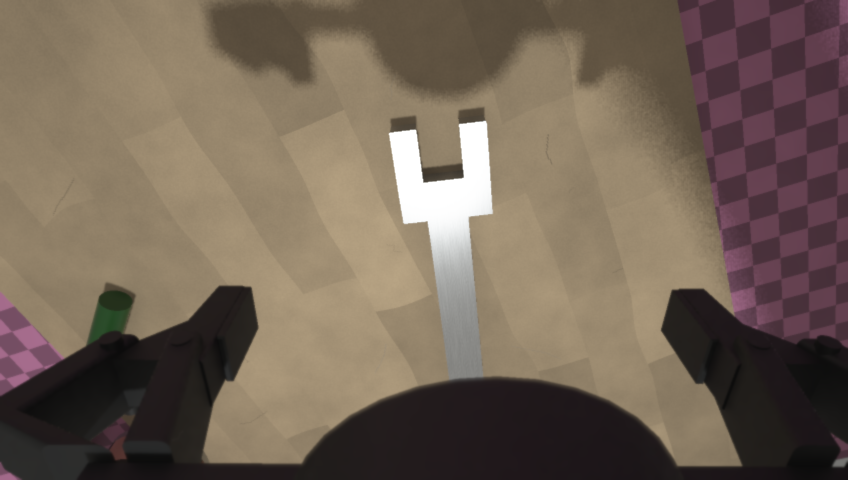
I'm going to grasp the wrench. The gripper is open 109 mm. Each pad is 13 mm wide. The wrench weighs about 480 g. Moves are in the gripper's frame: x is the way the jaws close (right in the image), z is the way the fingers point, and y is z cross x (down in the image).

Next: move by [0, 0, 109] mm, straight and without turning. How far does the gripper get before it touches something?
All the way

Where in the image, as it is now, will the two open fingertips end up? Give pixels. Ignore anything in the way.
[325, 168] and [566, 170]

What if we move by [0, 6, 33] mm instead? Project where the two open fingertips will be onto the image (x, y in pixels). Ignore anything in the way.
[288, 264] and [619, 267]

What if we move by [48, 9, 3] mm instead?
[434, 326] and [823, 328]

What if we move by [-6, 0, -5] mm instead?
[227, 319] and [651, 321]

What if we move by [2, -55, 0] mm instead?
[228, 95] and [731, 98]
